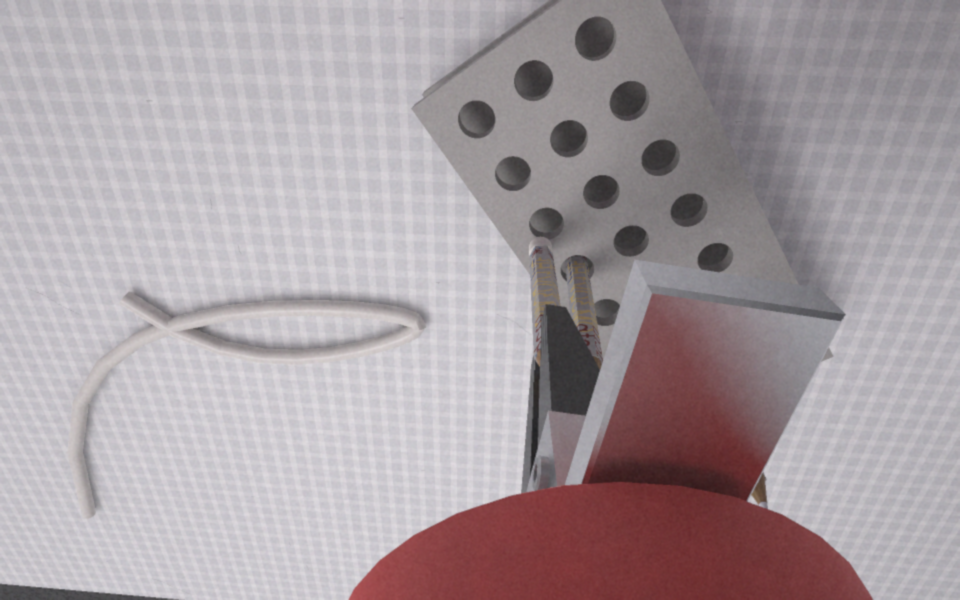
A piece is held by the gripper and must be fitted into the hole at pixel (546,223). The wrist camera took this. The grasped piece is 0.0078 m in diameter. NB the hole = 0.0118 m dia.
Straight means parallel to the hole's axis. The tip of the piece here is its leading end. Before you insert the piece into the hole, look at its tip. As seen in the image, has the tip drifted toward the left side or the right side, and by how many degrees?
The left side, 2 degrees

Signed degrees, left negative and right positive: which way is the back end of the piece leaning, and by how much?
+2°

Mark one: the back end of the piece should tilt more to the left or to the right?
left

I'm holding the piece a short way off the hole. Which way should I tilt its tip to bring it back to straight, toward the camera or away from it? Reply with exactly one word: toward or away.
toward

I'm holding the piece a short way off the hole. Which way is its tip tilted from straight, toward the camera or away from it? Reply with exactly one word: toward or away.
away

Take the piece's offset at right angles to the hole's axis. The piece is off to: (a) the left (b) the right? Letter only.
a

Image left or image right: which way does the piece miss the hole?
Image left

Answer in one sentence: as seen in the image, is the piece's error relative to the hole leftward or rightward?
Its error is leftward.

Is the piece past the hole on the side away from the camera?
Yes

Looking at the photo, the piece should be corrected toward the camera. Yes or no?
Yes
